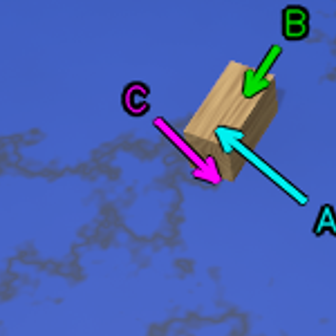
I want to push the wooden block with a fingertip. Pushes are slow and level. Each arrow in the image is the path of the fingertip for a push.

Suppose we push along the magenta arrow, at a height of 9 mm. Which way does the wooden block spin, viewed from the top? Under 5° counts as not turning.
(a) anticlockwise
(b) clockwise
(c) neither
a
